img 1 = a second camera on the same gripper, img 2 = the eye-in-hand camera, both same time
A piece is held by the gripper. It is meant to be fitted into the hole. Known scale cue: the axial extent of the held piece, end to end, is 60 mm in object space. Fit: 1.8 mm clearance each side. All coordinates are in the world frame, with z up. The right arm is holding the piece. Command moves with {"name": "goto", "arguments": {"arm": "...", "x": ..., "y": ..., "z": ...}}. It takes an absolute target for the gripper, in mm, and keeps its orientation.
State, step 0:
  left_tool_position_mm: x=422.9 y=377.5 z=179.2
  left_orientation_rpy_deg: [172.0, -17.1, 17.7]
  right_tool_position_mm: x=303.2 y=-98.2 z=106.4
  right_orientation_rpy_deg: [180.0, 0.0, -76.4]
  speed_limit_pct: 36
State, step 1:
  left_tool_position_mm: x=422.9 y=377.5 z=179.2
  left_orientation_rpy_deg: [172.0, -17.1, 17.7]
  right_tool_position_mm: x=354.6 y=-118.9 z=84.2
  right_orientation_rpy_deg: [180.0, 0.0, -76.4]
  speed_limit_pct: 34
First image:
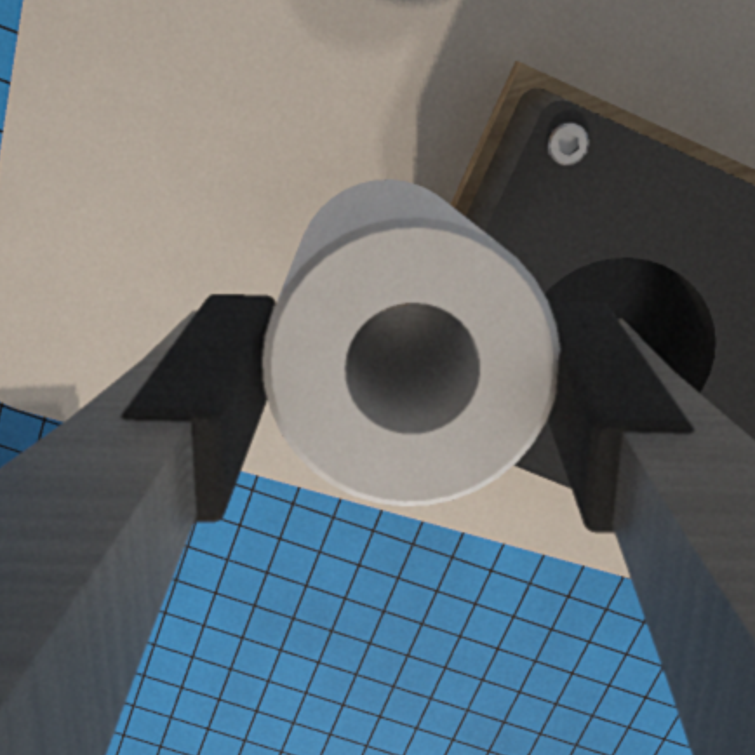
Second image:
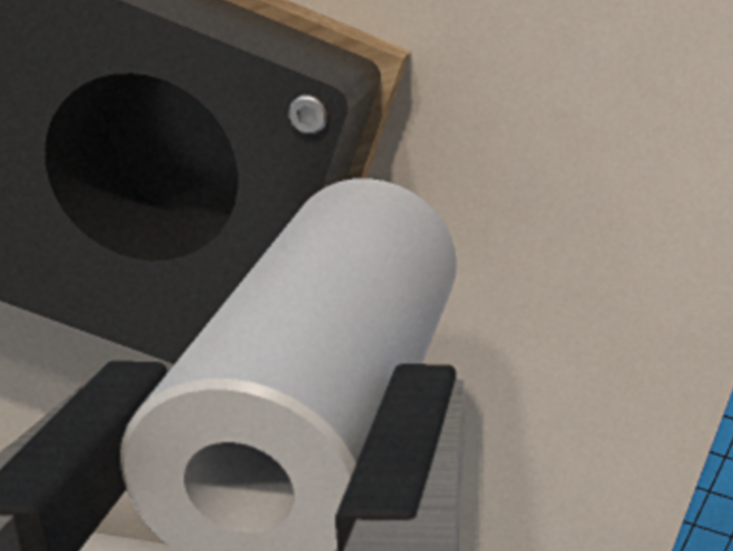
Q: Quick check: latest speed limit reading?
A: 34%
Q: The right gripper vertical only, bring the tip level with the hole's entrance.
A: {"name": "goto", "arguments": {"arm": "right", "x": 354.6, "y": -118.9, "z": 80.8}}
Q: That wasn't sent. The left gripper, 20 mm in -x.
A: {"name": "goto", "arguments": {"arm": "left", "x": 402.9, "y": 377.5, "z": 179.2}}
